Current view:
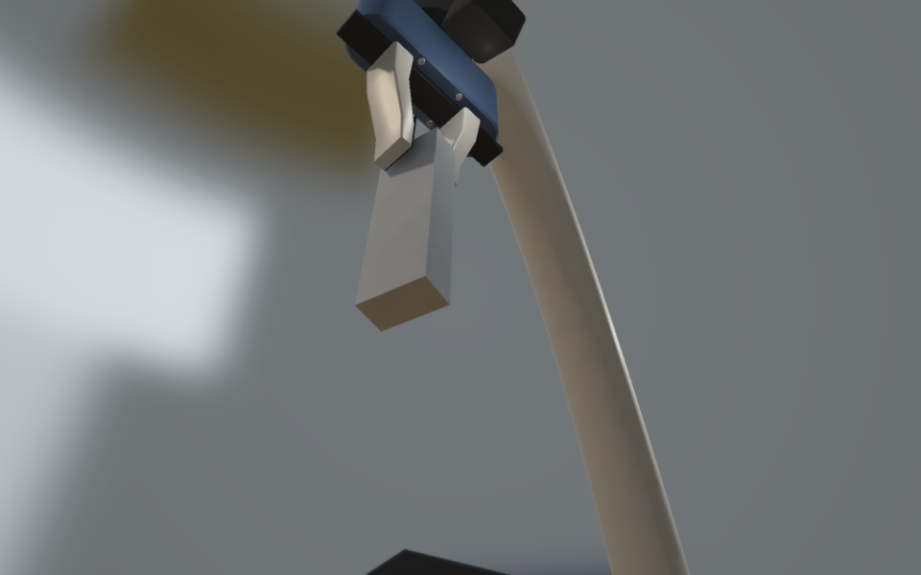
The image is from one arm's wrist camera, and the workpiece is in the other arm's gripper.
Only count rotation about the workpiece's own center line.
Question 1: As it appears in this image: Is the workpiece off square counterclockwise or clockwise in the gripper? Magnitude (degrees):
14° clockwise

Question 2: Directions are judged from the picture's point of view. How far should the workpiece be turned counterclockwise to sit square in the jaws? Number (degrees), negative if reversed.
14

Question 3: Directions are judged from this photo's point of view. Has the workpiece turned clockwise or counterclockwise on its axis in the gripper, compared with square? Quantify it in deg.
14° clockwise

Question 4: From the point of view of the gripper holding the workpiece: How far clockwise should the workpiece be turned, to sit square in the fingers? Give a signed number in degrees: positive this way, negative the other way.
14
